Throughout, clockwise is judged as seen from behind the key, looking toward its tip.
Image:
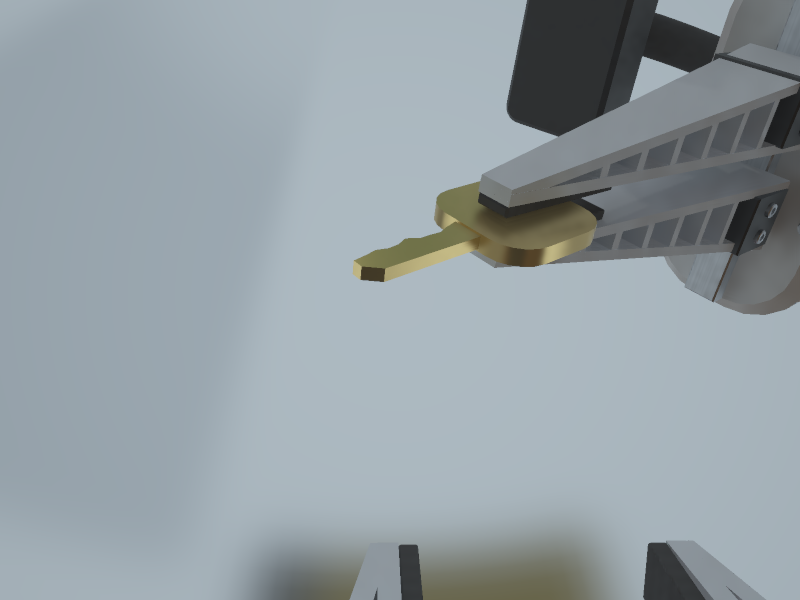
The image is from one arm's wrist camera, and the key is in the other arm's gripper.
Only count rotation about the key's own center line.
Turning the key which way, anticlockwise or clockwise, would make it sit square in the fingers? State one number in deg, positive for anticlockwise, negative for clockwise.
0
